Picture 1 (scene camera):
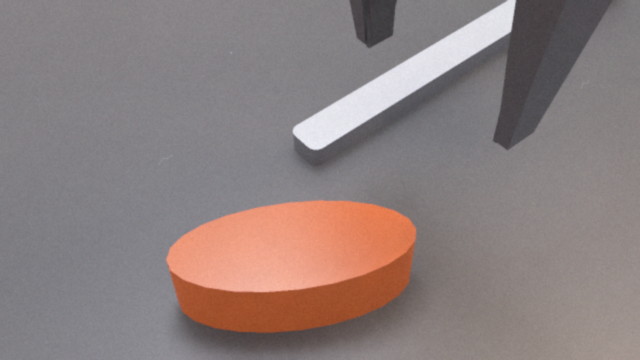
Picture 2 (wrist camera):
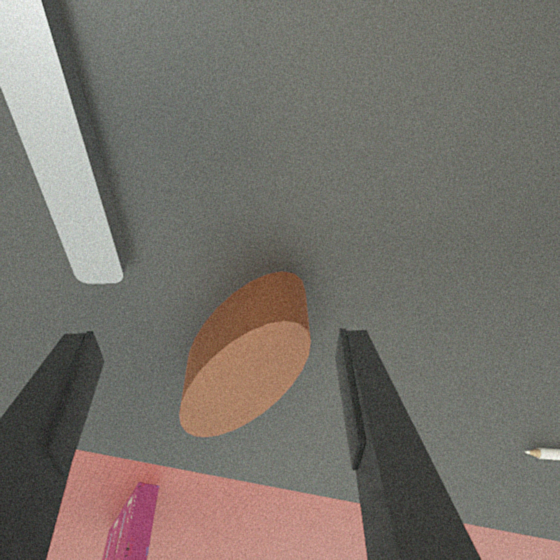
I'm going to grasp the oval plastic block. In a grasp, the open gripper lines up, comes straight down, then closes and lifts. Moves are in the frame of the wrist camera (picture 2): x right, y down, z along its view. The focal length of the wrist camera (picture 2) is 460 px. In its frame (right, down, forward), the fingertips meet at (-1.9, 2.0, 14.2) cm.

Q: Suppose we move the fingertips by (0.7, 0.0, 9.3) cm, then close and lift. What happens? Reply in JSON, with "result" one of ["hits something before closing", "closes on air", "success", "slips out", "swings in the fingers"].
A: {"result": "success"}

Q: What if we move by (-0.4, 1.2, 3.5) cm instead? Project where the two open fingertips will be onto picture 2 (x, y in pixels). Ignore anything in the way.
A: (124, 365) and (315, 363)

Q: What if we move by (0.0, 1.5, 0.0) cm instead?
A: (99, 394) and (337, 391)

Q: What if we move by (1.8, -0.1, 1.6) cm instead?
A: (171, 335) and (384, 332)

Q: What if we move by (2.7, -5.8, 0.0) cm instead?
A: (188, 158) and (424, 158)

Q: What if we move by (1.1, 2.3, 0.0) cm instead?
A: (135, 419) and (372, 415)

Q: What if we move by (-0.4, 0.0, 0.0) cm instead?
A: (87, 346) and (325, 343)
